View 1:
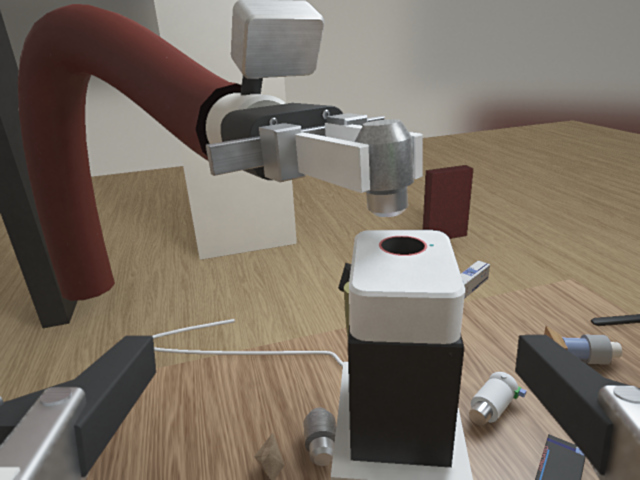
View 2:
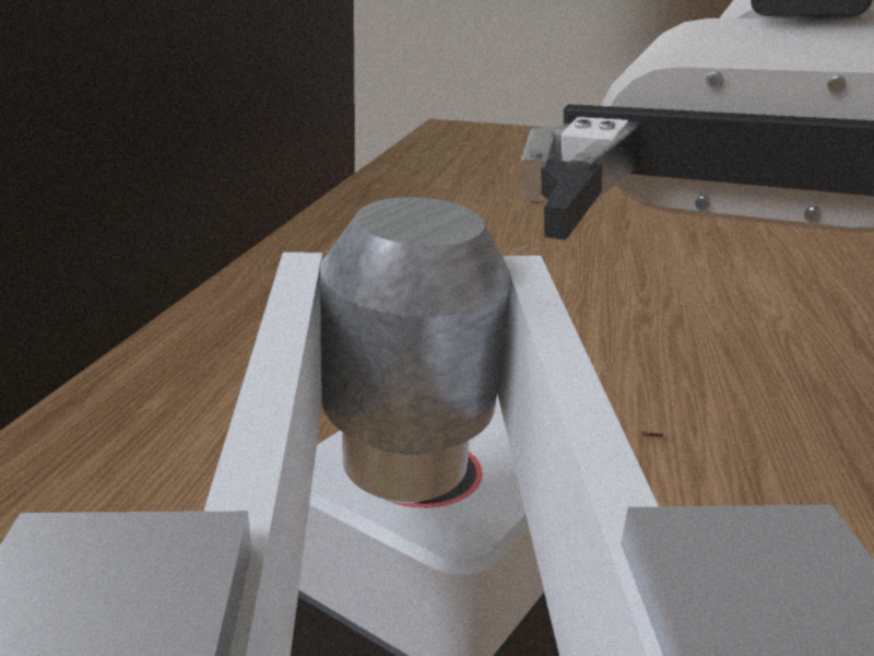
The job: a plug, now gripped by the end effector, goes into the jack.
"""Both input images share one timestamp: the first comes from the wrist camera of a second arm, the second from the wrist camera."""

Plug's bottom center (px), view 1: (388, 212)
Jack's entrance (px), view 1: (402, 245)
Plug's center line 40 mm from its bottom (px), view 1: (381, 124)
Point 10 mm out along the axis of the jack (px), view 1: (403, 224)
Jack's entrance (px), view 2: (422, 470)
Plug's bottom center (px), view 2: (403, 473)
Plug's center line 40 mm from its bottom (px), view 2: (420, 226)
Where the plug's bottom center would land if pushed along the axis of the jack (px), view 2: (402, 526)
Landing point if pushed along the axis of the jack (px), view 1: (387, 232)

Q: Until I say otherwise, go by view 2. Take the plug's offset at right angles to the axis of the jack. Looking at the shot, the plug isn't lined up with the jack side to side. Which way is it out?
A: Left

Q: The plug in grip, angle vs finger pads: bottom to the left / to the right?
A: Left

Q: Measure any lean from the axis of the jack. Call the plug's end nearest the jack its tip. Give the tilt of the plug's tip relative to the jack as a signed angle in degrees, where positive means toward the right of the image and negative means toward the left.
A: -2.0°

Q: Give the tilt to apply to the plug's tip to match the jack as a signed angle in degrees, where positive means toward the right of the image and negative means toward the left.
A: +2.0°

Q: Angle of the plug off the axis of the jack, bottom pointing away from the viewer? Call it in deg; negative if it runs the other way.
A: +5.2

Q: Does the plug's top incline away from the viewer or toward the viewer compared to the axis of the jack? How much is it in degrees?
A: Toward, 5.2°

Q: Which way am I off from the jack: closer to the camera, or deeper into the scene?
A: Closer to the camera.

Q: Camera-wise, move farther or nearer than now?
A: Farther

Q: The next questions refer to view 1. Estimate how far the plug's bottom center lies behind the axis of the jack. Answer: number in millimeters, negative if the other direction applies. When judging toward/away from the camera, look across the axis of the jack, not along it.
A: +13.9

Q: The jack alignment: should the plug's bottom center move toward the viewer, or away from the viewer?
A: Toward

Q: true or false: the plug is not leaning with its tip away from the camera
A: true

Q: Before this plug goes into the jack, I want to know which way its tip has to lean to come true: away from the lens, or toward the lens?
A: Away from the lens
